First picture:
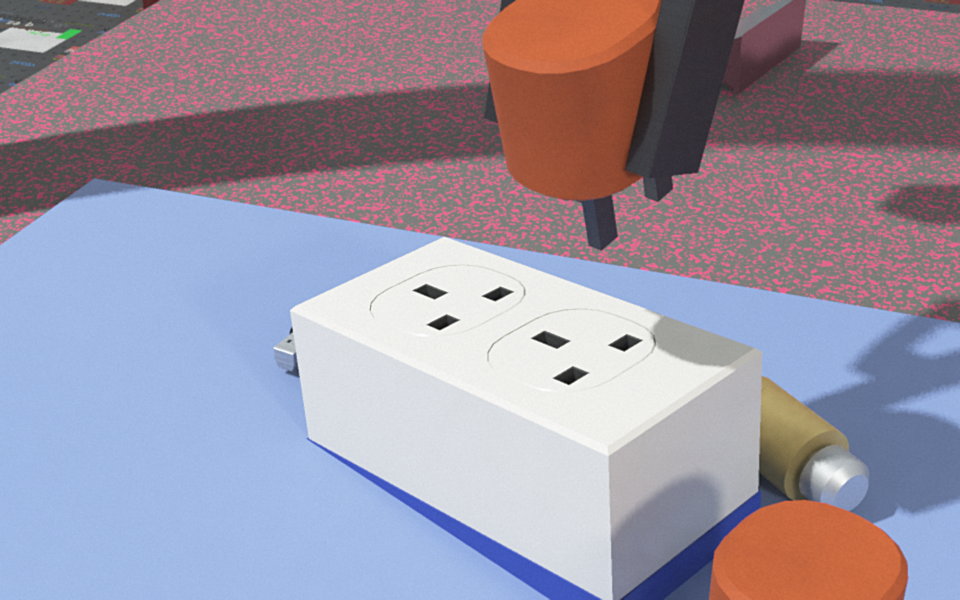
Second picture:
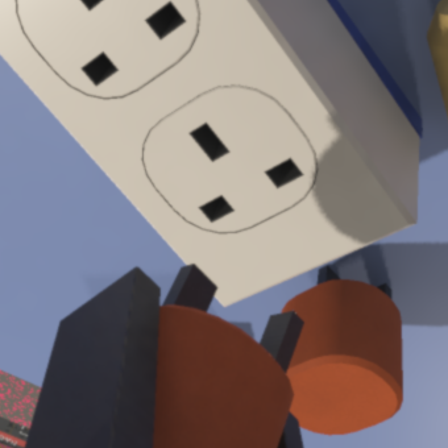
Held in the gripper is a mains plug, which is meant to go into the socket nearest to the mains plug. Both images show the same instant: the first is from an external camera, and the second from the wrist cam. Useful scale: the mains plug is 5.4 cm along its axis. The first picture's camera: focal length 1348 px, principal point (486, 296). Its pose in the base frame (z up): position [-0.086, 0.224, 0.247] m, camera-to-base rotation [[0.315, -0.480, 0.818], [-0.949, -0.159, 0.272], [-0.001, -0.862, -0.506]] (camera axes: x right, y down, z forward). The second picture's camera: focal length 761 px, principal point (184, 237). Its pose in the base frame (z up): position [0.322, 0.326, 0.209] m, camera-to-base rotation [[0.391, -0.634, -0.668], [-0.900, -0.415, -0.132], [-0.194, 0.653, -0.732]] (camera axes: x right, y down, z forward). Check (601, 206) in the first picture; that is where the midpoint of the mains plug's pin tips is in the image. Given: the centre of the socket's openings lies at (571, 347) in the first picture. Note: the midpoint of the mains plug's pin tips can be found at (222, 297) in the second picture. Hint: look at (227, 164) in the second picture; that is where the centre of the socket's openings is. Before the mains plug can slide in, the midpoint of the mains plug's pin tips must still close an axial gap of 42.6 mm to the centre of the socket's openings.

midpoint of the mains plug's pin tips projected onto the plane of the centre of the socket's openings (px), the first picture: (606, 356)

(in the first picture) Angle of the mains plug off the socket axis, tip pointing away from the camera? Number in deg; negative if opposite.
14

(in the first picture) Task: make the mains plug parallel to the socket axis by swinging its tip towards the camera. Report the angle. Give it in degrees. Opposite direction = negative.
14
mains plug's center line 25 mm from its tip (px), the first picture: (589, 122)

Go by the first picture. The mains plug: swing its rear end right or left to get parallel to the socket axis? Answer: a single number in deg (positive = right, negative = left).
6

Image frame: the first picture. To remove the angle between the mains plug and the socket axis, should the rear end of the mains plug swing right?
yes
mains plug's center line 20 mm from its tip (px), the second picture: (188, 374)
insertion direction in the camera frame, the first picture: [0.06, 0.89, 0.45]
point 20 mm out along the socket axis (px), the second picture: (209, 208)

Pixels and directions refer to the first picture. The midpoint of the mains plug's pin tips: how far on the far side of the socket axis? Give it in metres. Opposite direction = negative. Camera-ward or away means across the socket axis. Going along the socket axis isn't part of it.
-0.005

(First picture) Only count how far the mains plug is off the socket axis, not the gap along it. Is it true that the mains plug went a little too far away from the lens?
No
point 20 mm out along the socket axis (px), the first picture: (568, 280)
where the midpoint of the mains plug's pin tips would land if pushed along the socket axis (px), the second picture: (257, 189)

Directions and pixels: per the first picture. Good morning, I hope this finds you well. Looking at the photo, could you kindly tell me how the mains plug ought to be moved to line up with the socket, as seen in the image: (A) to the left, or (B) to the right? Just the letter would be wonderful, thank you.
A
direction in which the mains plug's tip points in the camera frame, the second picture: [0.37, -0.72, 0.58]
